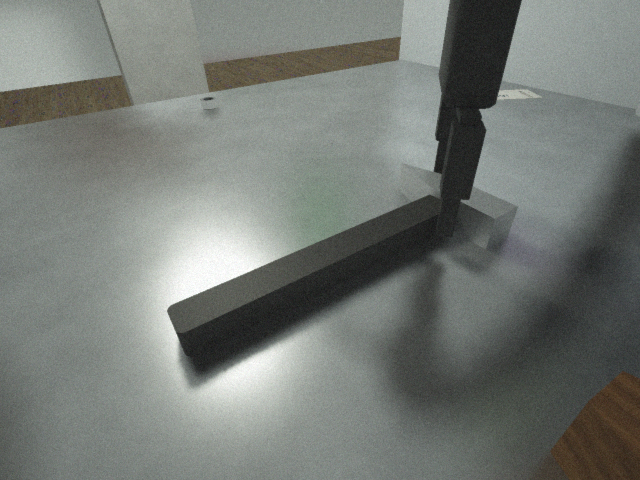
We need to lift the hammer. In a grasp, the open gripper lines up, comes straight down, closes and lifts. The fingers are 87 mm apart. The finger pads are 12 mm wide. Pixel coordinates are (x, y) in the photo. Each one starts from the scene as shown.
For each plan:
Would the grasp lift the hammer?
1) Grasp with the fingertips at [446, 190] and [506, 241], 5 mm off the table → No
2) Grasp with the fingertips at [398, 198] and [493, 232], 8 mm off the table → No
